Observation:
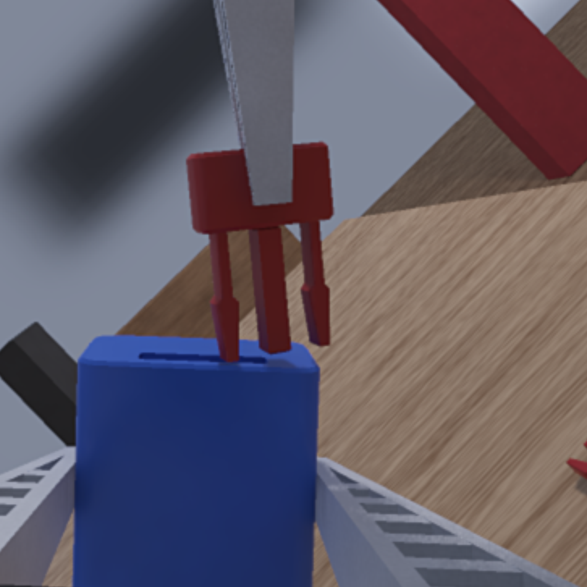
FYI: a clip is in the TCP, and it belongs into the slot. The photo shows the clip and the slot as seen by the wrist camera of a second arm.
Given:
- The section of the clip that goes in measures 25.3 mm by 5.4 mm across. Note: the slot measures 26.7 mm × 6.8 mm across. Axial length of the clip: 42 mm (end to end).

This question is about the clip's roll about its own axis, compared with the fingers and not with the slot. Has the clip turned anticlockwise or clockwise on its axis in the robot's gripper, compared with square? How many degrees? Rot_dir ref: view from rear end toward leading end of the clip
anticlockwise, 18 deg
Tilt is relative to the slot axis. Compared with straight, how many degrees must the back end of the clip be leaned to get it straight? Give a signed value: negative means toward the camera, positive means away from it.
+2°
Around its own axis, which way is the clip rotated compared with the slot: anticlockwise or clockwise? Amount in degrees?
anticlockwise, 18 deg
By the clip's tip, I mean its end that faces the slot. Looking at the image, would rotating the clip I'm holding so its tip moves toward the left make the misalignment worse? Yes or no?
No
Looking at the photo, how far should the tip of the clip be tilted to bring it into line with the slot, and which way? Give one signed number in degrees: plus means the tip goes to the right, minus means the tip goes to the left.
-7°
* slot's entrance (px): (202, 358)
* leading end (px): (275, 351)
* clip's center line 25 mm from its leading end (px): (264, 231)
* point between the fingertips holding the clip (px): (269, 201)
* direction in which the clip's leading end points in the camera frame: [0.10, 0.99, 0.06]
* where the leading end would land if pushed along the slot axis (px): (275, 360)
